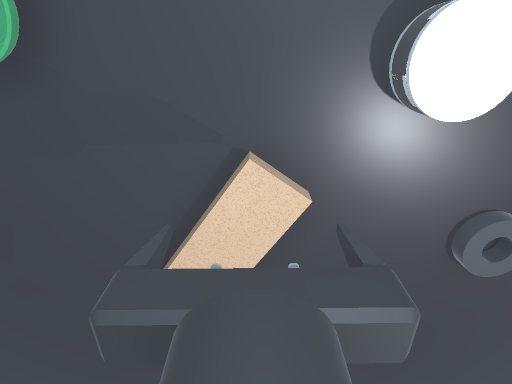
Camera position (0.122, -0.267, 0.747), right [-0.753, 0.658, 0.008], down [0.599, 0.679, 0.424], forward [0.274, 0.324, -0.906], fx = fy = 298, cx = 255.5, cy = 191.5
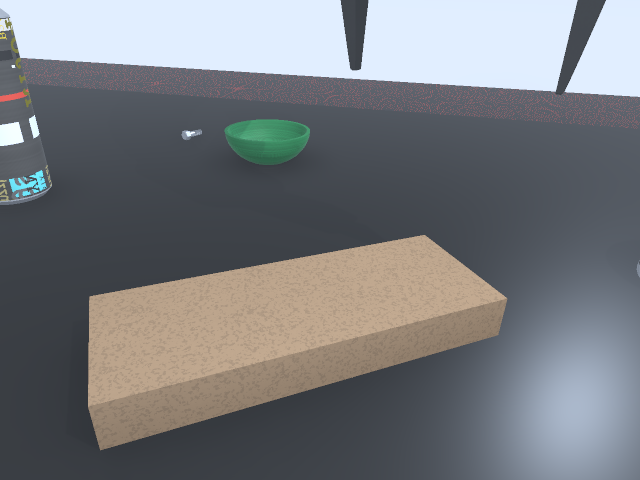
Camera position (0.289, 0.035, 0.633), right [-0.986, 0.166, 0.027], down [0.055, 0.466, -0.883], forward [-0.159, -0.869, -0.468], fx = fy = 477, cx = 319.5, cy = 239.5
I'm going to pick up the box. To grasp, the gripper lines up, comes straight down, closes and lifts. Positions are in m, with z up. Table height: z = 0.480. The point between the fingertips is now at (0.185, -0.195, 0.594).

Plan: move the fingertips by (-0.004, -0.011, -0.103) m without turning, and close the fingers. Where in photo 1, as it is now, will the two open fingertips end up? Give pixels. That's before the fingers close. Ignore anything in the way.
(193, 156) and (304, 156)

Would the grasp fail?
Yes.

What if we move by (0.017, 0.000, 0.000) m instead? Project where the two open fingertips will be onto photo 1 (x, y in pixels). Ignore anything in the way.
(153, 244) and (313, 243)

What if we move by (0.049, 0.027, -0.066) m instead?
(176, 239) and (289, 238)

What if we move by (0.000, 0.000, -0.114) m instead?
(201, 164) and (306, 163)
